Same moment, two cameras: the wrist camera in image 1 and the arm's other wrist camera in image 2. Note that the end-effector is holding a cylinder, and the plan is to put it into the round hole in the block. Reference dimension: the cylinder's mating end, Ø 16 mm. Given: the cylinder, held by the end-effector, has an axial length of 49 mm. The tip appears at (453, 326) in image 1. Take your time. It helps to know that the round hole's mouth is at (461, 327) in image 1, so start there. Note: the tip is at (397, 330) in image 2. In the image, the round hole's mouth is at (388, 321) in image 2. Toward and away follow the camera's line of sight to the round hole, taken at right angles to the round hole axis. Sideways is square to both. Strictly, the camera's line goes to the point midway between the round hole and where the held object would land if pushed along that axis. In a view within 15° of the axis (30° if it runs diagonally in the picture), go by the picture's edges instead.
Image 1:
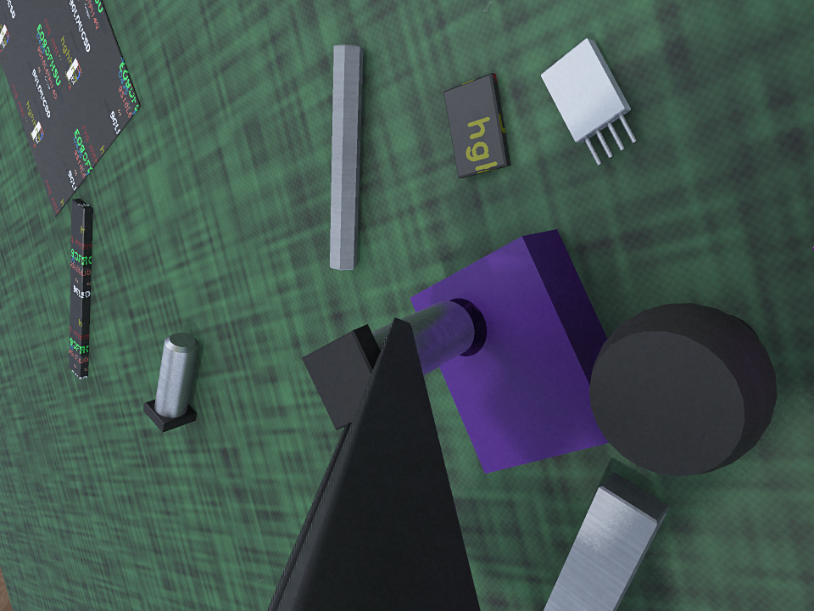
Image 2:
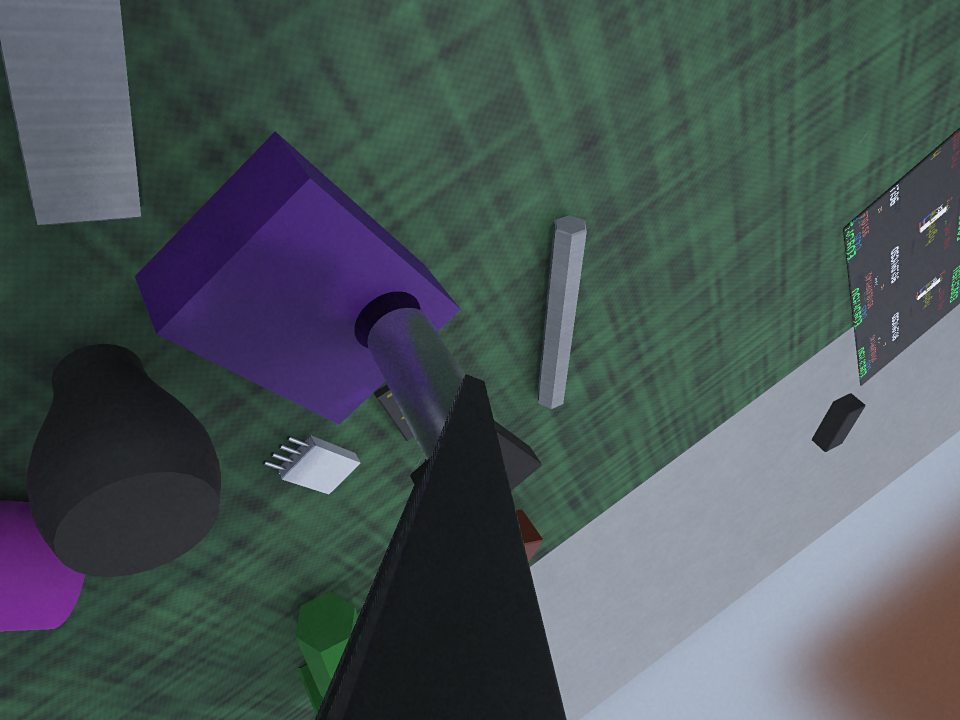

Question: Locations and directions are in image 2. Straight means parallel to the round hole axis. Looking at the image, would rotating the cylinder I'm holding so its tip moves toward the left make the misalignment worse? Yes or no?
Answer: No
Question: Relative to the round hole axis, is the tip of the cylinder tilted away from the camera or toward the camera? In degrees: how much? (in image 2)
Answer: away, 4°
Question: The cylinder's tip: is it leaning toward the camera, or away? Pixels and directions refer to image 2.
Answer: away
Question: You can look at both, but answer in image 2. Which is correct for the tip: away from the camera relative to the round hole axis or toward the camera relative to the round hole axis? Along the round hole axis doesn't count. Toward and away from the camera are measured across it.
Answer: away
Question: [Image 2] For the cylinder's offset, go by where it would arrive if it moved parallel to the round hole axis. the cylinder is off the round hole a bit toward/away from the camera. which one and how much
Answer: away, 1.1 mm
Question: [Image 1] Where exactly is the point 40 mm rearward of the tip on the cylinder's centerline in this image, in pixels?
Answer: (367, 370)
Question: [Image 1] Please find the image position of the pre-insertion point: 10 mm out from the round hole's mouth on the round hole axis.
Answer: (441, 334)
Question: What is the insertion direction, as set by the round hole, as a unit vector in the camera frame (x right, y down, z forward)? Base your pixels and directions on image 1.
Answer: [0.63, -0.19, 0.75]
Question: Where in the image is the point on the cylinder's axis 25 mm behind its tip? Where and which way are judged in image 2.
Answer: (437, 399)
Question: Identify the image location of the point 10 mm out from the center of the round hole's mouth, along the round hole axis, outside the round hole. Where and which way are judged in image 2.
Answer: (406, 346)
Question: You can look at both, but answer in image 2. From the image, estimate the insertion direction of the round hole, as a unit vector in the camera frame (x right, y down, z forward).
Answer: [-0.49, -0.63, 0.60]
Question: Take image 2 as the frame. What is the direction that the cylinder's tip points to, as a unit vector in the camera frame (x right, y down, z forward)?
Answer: [-0.42, -0.63, 0.65]
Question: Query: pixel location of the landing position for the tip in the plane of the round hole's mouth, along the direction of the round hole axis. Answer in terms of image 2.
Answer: (391, 322)
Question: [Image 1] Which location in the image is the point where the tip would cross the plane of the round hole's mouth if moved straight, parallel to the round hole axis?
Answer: (459, 324)
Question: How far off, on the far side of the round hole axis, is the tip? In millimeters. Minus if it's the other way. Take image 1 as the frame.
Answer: 0.3
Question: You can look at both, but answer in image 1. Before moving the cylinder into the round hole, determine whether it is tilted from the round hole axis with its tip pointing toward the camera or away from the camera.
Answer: away
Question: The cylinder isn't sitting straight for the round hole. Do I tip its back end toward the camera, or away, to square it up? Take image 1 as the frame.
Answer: Away
